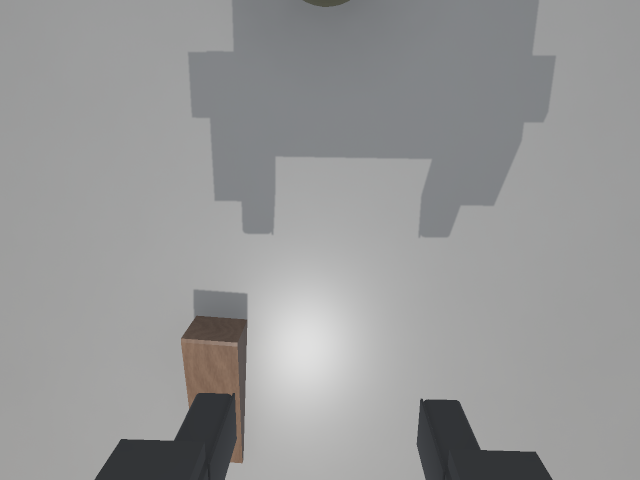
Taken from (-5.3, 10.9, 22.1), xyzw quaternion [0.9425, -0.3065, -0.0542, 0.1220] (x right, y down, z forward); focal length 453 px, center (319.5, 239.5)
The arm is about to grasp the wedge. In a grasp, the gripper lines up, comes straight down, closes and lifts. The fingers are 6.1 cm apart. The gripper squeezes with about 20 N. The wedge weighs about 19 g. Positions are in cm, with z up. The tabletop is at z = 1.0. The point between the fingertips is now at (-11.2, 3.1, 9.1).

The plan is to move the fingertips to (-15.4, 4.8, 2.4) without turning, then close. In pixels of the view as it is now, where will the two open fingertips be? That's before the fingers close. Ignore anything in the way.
(176, 347) and (301, 350)

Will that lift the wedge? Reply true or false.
true

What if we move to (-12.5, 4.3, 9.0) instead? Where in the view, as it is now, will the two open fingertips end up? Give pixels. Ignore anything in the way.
(182, 408) and (363, 413)

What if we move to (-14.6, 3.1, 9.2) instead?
(159, 466) and (334, 472)
